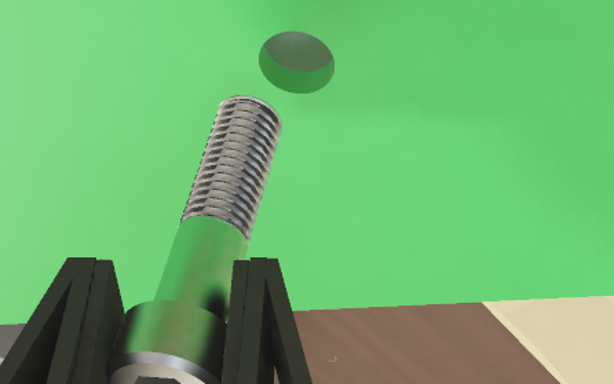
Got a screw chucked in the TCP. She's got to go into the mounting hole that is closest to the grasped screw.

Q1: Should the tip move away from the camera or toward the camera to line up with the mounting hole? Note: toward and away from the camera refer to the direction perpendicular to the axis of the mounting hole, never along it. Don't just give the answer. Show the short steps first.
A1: Tip at (250, 118), mounting hole at (296, 63)
Gap along the axis ≈ 10.6 mm
Pushed straight in, it lands at (259, 64)
Its miss has a component of 8.9 px away from the camera
Scale that way ≈ 6.51 px/mm
Offset = 8.9 / 6.51 = 1.4 mm
Answer: toward
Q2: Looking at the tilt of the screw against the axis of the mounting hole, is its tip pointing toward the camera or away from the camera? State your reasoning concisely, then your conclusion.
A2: If it were straight, the screw would be seen about 40° from end-on
It's seen about 45° from end-on
Its back end leans 45 - 40 = 5° away from the camera, so its tip points toward the camera
Answer: toward
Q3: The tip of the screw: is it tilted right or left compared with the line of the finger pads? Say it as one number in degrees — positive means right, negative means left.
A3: 9
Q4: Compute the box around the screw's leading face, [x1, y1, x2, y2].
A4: [218, 93, 282, 142]
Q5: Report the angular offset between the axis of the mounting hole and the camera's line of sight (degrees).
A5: 37°
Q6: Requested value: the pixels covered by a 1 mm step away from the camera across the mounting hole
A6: 6.5
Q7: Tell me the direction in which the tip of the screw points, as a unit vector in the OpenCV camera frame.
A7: [0.08, -0.81, 0.58]
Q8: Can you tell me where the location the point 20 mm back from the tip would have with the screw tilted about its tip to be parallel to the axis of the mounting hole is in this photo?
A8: (230, 235)
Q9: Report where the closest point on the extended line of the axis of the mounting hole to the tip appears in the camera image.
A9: (289, 117)
